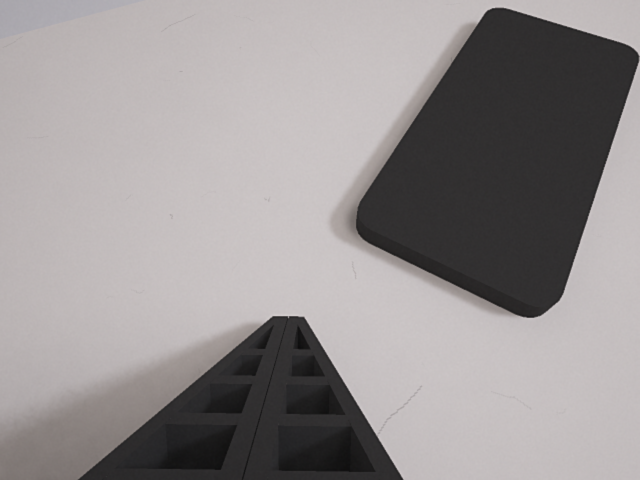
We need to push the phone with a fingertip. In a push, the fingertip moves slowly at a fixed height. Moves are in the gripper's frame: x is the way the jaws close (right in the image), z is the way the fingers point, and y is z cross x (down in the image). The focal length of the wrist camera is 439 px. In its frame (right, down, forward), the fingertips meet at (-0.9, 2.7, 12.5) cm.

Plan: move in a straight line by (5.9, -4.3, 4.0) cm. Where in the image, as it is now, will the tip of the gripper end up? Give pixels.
(462, 175)

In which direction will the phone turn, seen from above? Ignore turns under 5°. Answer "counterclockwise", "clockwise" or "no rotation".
no rotation
